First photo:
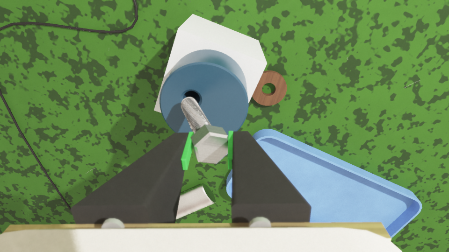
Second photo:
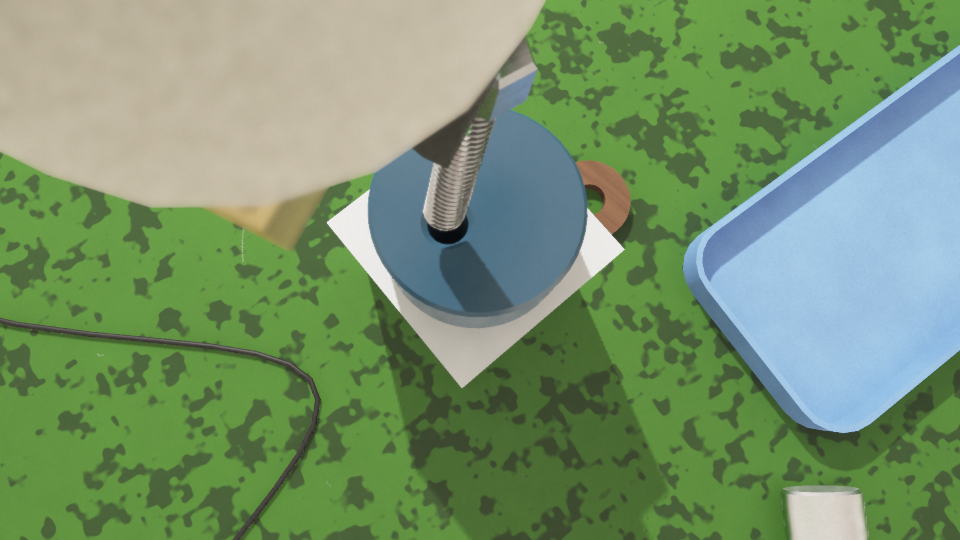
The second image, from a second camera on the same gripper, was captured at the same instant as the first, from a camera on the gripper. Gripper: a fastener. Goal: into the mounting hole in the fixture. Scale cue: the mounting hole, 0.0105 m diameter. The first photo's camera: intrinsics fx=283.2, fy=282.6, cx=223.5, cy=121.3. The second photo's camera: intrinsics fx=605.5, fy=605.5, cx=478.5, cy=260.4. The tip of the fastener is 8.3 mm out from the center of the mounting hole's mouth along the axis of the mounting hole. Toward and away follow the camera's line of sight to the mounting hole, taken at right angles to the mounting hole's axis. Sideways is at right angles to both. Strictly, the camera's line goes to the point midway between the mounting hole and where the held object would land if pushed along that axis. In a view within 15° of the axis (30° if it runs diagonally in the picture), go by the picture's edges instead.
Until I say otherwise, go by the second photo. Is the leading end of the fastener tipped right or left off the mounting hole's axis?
Left
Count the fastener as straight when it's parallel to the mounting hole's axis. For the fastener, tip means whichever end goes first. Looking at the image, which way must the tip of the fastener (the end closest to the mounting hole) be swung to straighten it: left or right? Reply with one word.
right
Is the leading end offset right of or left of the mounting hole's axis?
Left
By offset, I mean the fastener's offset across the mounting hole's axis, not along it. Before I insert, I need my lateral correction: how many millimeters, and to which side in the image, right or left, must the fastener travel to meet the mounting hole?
0.7 mm, right
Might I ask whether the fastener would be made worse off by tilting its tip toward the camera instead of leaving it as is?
Yes
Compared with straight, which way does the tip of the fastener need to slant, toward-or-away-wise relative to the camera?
Away from the camera
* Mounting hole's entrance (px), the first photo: (191, 99)
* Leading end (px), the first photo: (188, 104)
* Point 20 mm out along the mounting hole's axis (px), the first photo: (186, 113)
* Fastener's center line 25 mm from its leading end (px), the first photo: (198, 123)
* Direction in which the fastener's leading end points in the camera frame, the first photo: [-0.32, -0.45, 0.84]
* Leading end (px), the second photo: (443, 214)
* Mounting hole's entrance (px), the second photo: (447, 222)
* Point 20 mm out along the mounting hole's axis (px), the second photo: (445, 199)
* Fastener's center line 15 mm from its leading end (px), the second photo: (453, 176)
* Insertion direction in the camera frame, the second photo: [-0.02, 0.20, 0.98]
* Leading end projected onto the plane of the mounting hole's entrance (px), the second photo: (444, 223)
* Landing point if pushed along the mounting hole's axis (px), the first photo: (190, 98)
